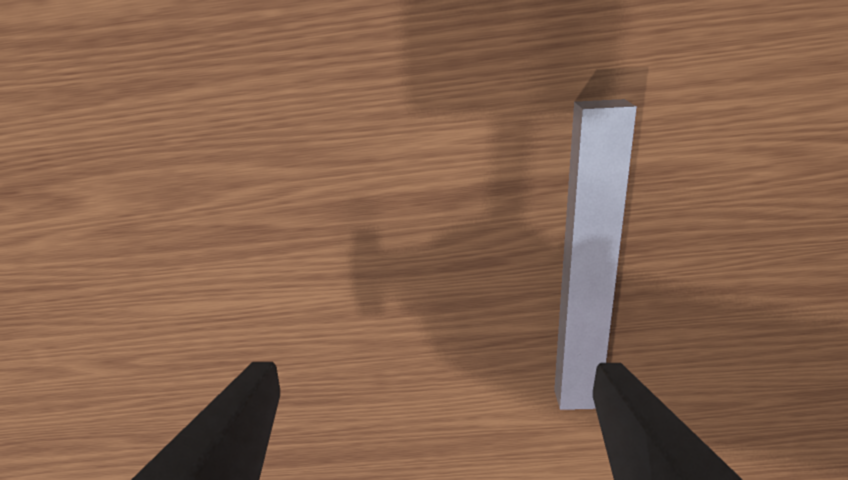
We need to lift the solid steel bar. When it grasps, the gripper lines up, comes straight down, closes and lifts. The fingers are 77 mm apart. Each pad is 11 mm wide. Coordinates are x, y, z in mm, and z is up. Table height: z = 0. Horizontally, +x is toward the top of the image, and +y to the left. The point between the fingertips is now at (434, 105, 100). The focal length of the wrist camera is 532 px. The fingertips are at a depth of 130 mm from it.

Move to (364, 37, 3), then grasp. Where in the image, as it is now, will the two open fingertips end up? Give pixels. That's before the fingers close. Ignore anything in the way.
(496, 356) and (663, 356)

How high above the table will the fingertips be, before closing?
3 mm

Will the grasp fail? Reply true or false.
false
